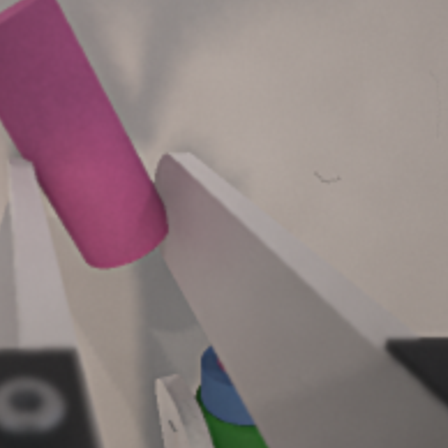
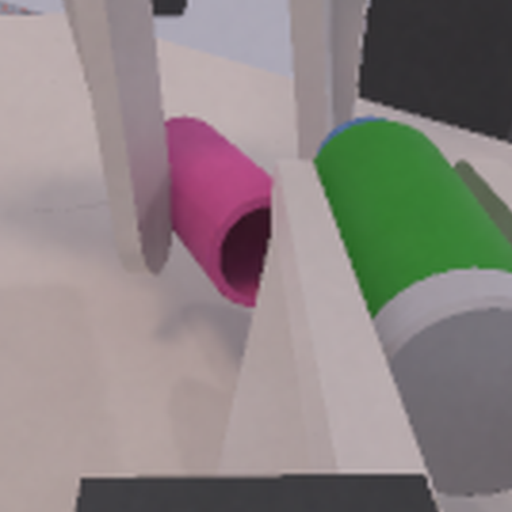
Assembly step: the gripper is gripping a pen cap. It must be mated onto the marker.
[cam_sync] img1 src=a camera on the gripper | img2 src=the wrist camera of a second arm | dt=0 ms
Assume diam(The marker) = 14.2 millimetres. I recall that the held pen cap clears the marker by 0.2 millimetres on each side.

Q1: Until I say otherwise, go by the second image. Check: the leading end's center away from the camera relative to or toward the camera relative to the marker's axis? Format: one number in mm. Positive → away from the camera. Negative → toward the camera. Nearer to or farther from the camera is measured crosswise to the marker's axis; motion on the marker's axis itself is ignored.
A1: 15.3
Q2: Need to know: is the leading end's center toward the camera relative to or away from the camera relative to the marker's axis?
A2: away
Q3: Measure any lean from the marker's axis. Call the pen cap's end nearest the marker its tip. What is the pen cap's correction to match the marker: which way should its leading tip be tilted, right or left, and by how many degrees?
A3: Left, 16.3 degrees
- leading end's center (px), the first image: [126, 238]
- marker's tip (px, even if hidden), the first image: [237, 337]
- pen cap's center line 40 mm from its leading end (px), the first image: [22, 53]
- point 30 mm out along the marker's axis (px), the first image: [217, 172]
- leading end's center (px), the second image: [266, 252]
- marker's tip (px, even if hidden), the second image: [360, 155]
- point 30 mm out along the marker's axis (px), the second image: [332, 96]
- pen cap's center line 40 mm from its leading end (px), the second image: [191, 173]
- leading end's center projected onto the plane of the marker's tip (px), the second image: [272, 292]
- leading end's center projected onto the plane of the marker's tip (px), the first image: [137, 298]
